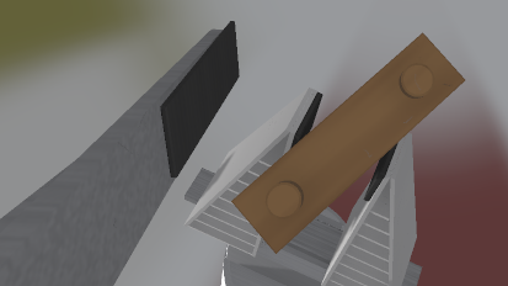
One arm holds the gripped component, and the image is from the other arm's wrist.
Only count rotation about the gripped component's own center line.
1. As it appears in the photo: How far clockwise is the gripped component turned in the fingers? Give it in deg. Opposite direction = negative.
24
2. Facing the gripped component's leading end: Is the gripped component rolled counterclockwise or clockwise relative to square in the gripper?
clockwise
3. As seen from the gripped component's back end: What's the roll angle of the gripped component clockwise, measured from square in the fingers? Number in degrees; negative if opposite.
-24
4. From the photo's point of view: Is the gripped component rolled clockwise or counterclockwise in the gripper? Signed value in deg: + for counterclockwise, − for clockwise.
-24
